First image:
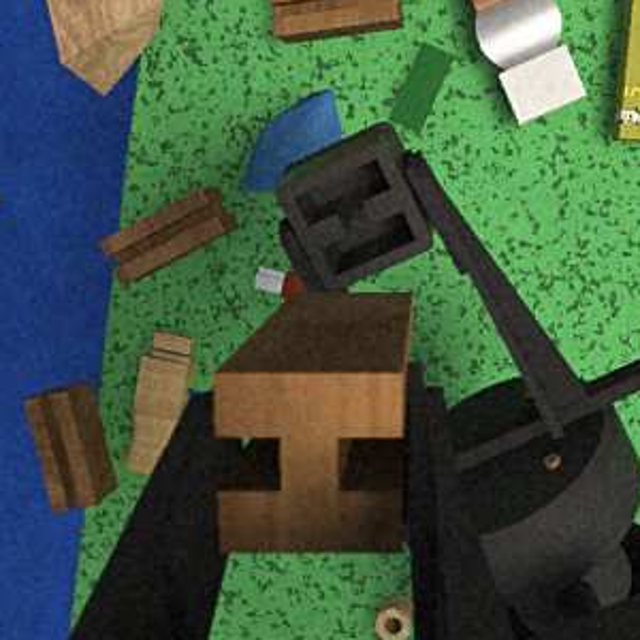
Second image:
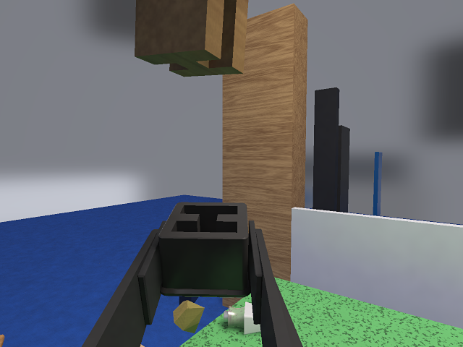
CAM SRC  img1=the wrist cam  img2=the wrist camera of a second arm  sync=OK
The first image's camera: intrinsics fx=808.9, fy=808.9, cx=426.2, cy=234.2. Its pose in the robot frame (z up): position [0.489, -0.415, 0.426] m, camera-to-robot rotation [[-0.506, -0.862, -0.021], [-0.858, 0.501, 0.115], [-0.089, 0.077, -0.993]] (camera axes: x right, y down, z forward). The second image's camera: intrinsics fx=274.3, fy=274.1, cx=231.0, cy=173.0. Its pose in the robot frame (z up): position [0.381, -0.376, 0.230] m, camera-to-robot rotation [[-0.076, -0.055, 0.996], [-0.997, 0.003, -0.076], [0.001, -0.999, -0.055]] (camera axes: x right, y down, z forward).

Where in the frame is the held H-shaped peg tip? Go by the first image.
(353, 350)
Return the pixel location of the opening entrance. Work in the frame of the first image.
(355, 218)
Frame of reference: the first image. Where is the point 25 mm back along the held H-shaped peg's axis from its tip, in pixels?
(340, 384)
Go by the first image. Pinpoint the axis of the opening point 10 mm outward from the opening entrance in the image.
(352, 229)
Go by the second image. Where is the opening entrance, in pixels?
(207, 217)
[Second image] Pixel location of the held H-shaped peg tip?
(192, 65)
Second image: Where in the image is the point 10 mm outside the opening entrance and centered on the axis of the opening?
(207, 195)
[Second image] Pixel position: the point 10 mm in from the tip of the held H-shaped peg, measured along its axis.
(194, 33)
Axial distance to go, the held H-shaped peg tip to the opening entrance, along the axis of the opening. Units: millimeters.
59.9 mm
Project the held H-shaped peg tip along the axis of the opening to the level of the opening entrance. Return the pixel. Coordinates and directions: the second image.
(199, 231)
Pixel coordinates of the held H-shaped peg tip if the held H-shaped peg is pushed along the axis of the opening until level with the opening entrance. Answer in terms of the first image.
(369, 260)
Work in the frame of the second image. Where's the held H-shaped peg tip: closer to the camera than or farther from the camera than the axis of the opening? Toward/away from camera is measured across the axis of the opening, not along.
closer
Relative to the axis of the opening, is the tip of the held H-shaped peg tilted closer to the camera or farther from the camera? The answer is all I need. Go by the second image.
closer
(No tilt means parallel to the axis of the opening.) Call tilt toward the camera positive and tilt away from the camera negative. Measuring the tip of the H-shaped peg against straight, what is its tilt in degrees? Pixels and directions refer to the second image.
+10°
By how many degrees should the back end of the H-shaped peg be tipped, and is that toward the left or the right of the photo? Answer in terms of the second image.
5°, toward the left.
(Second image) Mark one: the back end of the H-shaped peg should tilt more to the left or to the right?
left
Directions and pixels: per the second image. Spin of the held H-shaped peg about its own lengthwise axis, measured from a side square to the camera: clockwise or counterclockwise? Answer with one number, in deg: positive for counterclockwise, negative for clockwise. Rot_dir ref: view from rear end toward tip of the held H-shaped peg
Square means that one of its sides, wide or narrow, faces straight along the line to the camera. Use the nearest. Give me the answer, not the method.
-35
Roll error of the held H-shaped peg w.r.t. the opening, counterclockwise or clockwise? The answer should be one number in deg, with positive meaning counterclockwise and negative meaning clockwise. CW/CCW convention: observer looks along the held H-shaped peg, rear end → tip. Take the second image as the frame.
-25
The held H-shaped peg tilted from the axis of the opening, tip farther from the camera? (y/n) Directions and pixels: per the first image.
yes
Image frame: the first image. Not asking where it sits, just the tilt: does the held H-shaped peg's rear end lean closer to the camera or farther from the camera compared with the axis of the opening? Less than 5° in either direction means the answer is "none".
closer
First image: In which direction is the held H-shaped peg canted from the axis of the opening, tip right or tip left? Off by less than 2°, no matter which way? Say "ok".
right
